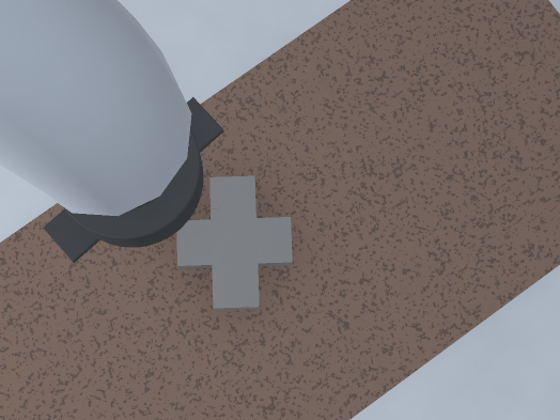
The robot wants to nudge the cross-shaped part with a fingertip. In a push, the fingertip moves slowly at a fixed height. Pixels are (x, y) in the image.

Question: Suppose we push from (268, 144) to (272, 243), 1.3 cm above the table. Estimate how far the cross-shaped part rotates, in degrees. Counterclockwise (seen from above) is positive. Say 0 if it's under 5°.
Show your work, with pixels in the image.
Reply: In the image, it goes mostly down.
The center of mass is at (234, 243).
The push's line passes right of the center of mass.
Pushing down, right of the center of mass, turns it clockwise.
Answer: -26
